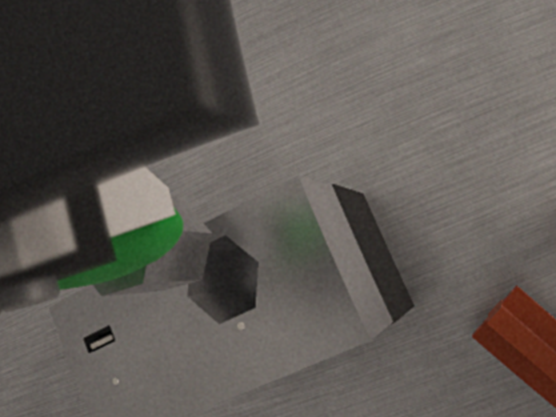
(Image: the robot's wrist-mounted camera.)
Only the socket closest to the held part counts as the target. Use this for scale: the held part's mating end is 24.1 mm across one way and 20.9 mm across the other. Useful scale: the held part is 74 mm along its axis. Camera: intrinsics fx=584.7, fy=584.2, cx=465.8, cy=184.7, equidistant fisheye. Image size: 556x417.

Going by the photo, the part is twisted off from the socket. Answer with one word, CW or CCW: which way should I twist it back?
CCW

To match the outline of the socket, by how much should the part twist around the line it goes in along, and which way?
Anticlockwise, 8°.

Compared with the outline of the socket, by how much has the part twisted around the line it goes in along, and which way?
Clockwise, 8°.

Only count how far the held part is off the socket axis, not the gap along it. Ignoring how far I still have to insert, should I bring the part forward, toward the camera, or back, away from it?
I should bring it forward.

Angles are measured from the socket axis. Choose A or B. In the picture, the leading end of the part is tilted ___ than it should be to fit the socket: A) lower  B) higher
A

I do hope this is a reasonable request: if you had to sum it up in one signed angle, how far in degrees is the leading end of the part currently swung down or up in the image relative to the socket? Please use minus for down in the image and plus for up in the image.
-2°

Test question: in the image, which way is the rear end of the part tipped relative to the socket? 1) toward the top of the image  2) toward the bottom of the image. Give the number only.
1

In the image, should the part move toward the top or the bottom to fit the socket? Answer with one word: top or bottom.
bottom

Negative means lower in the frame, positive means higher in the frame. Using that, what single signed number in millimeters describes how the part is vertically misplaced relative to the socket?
+10 mm

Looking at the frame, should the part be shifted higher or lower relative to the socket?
Lower
